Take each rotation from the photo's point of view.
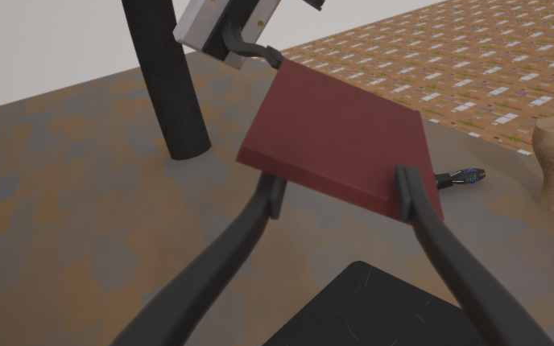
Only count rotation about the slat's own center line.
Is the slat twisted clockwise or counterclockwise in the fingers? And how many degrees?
21° clockwise

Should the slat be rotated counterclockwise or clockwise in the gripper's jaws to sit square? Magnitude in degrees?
21° counterclockwise
